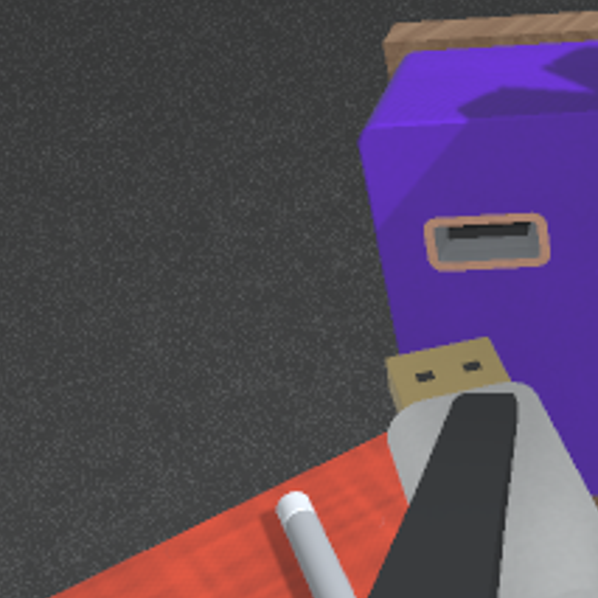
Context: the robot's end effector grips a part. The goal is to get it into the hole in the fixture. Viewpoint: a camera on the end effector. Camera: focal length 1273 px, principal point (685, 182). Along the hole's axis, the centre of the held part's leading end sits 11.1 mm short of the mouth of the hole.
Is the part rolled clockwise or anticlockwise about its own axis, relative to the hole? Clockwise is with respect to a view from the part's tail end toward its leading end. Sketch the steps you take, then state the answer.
Across its leading end, its midline runs from (387, 373) to (489, 351)
Matched to the hole, that would run from (387, 376) to (489, 348)
So it's rolled about 4° clockwise
=> Clockwise

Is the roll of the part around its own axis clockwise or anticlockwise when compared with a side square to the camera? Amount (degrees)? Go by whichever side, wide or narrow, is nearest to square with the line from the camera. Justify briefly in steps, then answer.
Across its leading end, its midline runs from (387, 373) to (489, 351)
Square to the camera, that would run from (390, 384) to (487, 340)
So it's rolled about 14° clockwise
=> 14° clockwise

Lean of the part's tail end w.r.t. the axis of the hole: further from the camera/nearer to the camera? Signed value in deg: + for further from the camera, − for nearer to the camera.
-8

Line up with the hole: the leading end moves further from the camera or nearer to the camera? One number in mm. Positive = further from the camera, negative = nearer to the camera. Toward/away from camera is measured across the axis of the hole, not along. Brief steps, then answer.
Leading end at (439, 362), hole at (487, 242)
Gap along the axis ≈ 11.1 mm
Pushed straight in, it lands at (454, 311)
Its miss has a component of 75.0 px further from the camera
Scale that way ≈ 7.0 px/mm
Offset = 75.0 / 7.0 = 10.7 mm
=> -10.7

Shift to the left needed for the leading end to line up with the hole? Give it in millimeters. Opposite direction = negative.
-1.4

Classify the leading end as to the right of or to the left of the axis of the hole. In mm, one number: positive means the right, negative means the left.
-1.4
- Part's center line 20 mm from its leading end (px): (482, 461)
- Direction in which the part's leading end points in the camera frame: [-0.38, -0.39, 0.84]
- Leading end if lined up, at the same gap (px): (473, 290)
